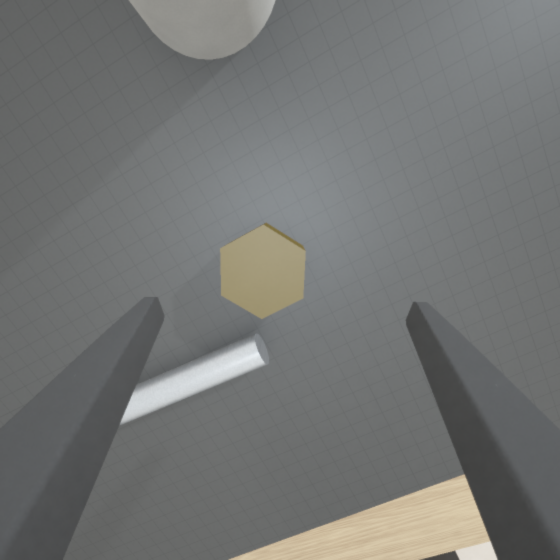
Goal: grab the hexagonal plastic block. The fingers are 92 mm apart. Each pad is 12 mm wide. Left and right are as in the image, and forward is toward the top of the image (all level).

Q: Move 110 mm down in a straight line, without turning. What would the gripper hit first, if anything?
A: The table
